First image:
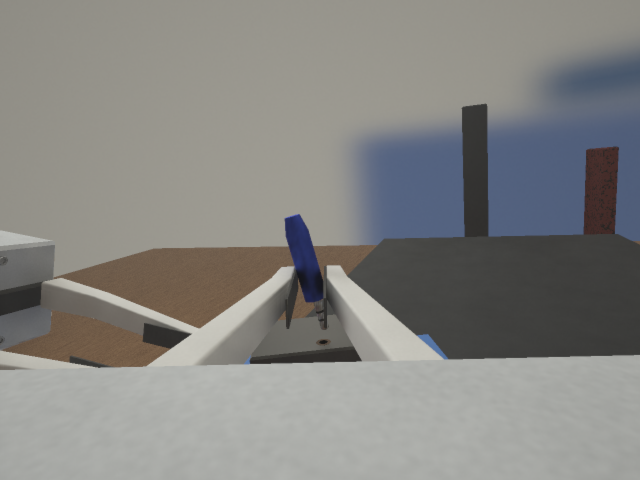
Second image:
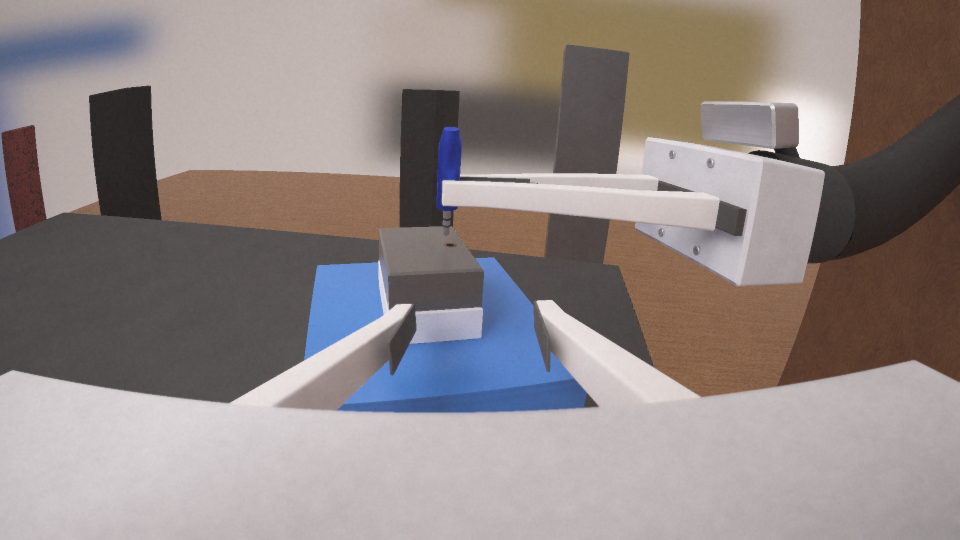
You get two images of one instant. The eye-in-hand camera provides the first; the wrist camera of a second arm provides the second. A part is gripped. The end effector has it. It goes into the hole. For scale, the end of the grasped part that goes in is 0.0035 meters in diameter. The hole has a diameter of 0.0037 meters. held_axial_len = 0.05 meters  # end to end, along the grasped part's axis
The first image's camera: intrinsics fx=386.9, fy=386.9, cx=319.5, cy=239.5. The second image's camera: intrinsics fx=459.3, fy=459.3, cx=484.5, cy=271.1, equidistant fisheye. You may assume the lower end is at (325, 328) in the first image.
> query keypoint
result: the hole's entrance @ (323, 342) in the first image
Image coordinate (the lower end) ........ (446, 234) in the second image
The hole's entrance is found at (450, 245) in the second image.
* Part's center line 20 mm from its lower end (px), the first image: (312, 284)
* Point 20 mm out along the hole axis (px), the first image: (319, 296)
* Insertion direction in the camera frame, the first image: [0.09, 0.98, 0.17]
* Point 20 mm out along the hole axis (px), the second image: (452, 202)
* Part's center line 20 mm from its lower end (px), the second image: (447, 194)
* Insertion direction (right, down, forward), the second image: [-0.06, 0.92, 0.38]
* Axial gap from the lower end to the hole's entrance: 5.0 mm
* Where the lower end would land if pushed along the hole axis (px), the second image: (445, 244)
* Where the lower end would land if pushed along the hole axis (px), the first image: (326, 339)

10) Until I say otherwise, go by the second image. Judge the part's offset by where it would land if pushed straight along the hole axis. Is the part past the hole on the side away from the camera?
Yes

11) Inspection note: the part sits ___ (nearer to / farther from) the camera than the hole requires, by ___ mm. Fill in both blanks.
Farther from, 0.9 mm

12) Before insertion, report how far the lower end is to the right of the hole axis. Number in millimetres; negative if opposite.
-2.2

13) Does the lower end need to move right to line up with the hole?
Yes

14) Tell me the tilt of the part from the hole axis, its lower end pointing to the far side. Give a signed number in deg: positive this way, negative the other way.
+11

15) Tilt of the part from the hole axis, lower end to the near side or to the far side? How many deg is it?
11° to the far side

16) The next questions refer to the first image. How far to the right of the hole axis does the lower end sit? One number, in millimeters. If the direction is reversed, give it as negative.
+1.3

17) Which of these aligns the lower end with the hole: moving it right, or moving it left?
Left
